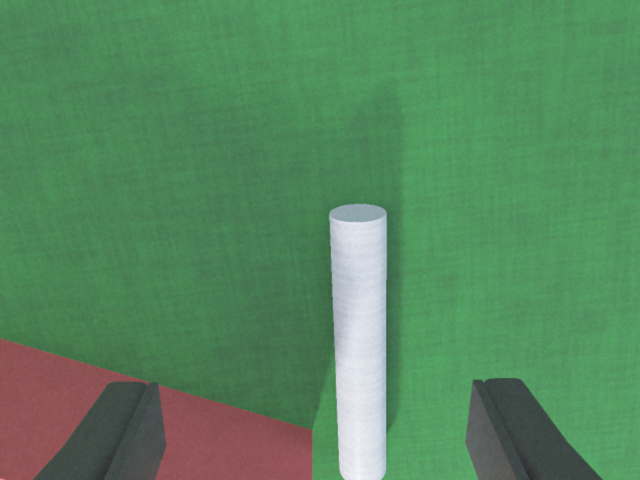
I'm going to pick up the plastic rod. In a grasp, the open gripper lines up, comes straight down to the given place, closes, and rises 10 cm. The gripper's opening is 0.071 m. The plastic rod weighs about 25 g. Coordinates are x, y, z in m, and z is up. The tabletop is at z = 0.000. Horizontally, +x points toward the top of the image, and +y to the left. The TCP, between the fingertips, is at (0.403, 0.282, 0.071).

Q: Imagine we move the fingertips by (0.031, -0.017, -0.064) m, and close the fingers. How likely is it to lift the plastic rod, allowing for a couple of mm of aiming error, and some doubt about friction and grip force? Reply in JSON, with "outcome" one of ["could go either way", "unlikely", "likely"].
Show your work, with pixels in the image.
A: Open fingertips: (258, 201) and (477, 200)
Their height above the table: 0.007 m
Way in: clear.
The fingers overlap it by 0.012 m from their tips.
Width at the pads: 0.017 m
Once gripped, the pads press on it head-on.
Weight: about 25 g
Center of mass: (360, 353), 0.051 m horizontally from the middle of where it's gripped
The pads can hold that.
Answer: {"outcome": "likely"}

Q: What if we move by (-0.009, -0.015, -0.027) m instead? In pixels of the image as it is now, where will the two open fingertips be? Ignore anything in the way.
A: (244, 376) and (493, 374)
